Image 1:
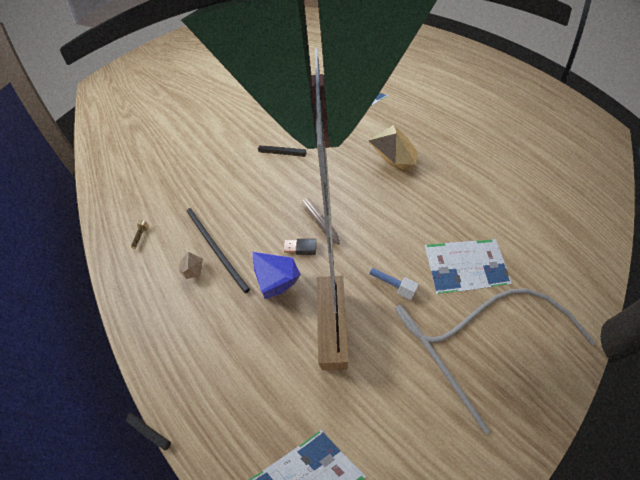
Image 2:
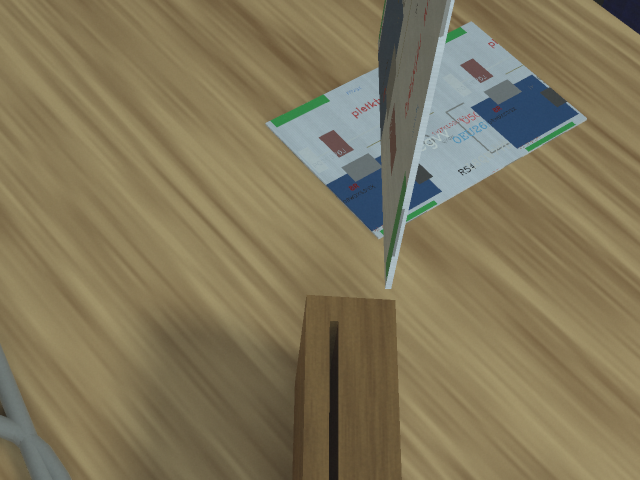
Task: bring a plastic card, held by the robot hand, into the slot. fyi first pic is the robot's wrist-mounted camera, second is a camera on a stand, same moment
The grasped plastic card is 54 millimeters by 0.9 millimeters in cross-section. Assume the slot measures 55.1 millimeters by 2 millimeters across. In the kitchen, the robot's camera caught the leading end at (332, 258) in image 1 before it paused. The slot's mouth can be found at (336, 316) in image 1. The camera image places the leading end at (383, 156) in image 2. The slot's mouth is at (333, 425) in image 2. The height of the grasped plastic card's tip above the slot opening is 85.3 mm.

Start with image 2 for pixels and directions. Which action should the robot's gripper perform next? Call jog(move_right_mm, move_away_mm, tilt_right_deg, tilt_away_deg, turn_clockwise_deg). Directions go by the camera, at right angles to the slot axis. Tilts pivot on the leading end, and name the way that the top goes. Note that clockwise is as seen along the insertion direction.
jog(0.0, -0.2, 0, 0, 0)
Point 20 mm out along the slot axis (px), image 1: (336, 306)
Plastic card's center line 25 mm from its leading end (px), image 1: (330, 226)
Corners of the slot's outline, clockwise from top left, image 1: (334, 283), (336, 282), (339, 352), (337, 352)
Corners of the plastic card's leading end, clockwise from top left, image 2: (377, 49), (382, 49), (390, 282), (384, 282)
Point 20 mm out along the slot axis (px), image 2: (343, 375)
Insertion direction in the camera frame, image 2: [-0.08, 0.63, 0.77]
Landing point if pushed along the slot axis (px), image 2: (333, 424)
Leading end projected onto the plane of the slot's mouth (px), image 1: (336, 316)

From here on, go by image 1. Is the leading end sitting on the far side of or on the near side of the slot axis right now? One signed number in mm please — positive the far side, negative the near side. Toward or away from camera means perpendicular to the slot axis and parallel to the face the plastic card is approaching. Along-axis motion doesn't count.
0
